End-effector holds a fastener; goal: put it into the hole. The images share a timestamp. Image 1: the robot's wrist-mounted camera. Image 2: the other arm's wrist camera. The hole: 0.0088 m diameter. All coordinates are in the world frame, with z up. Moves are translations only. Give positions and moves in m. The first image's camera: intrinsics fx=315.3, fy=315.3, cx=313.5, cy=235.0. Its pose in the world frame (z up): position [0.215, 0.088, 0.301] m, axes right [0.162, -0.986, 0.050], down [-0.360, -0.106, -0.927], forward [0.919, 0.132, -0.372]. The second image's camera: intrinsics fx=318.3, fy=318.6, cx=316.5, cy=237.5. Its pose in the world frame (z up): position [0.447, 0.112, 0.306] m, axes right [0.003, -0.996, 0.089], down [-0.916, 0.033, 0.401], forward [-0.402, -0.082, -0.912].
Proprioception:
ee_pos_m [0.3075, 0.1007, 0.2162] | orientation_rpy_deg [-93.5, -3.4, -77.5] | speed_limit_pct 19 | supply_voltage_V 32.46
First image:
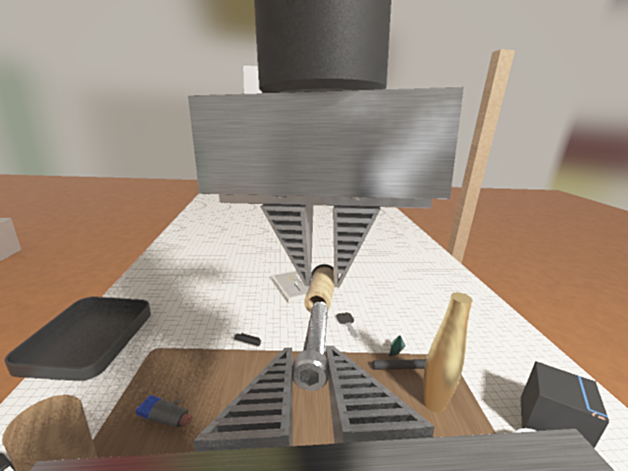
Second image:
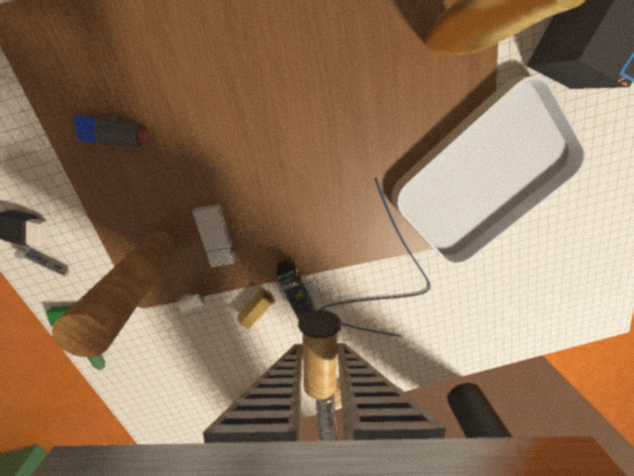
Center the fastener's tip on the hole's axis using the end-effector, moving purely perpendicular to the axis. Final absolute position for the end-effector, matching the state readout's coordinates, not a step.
[0.3075, 0.1027, 0.2161]
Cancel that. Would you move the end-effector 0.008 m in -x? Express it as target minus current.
[-0.0080, 0.0000, 0.0000]
